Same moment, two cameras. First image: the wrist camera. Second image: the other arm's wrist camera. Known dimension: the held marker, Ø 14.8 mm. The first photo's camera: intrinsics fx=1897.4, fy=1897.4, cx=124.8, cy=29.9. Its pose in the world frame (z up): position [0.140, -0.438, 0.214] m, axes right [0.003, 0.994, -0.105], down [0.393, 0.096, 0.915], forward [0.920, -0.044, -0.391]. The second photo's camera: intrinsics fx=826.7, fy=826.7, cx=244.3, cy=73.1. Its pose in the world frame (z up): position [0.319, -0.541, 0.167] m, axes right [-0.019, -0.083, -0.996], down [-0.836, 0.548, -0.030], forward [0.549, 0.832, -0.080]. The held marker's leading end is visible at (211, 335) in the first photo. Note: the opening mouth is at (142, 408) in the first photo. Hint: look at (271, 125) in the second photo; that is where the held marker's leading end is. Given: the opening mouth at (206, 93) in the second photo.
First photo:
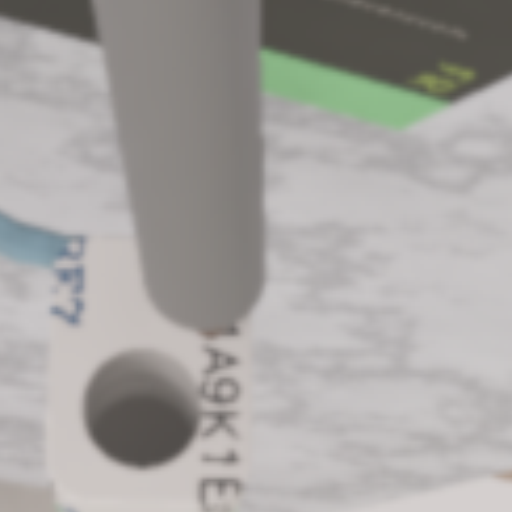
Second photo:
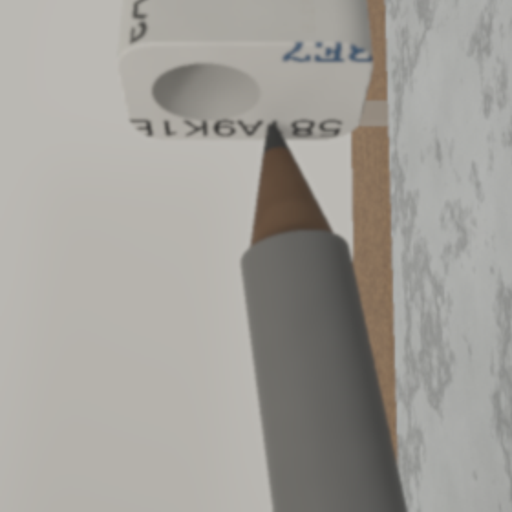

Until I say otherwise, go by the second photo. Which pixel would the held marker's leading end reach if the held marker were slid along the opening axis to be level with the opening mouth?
(271, 124)
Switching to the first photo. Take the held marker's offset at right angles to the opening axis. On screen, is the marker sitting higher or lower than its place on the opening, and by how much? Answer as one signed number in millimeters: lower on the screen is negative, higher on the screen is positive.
+9.3 mm
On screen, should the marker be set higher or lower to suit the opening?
lower
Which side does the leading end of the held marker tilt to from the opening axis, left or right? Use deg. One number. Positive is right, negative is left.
+4
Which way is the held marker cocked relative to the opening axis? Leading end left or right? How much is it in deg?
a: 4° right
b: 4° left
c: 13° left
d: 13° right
a
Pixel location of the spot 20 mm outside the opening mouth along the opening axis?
(142, 375)
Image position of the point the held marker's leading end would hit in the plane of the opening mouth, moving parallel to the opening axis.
(211, 335)
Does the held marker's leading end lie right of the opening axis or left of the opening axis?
Right
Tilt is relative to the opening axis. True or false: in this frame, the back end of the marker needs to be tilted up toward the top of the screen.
False
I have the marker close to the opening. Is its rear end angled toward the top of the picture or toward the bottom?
Top
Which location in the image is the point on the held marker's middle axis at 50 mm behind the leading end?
(194, 170)
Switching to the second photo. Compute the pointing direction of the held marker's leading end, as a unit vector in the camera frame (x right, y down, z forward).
[-0.13, -0.79, 0.61]
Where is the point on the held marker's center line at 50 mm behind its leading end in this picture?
(335, 489)
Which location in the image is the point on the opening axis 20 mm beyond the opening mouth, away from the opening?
(202, 226)
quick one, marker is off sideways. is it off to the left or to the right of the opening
to the right
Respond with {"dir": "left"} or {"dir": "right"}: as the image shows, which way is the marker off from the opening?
{"dir": "right"}
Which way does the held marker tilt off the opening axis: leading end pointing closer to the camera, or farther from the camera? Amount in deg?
Farther, 4°
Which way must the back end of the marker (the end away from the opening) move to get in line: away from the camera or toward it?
Away from the camera
